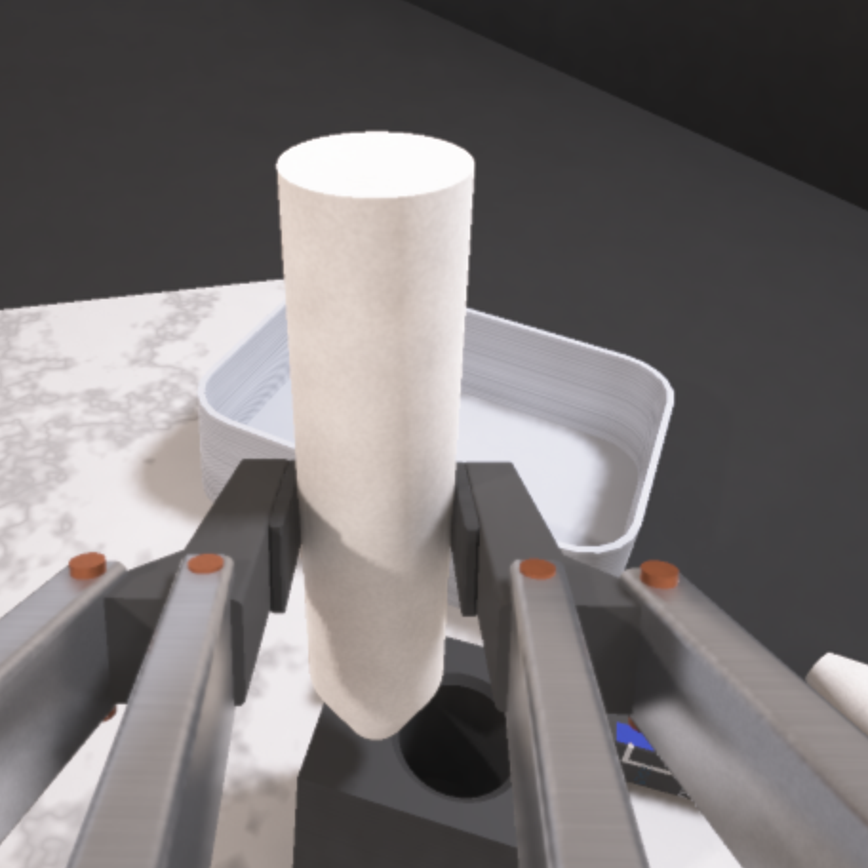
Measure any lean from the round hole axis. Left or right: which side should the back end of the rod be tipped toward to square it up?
Right

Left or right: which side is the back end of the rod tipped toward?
Left

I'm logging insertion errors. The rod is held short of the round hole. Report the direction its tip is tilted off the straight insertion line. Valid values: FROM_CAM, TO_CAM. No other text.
TO_CAM

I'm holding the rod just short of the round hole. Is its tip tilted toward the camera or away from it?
Toward the camera.

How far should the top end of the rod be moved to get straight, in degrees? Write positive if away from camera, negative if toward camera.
-3°

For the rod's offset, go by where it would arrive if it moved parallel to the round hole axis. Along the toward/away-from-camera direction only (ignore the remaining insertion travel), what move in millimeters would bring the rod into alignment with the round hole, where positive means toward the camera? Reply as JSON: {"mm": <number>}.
{"mm": -8.6}

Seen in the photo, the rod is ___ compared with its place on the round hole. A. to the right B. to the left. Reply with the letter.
B
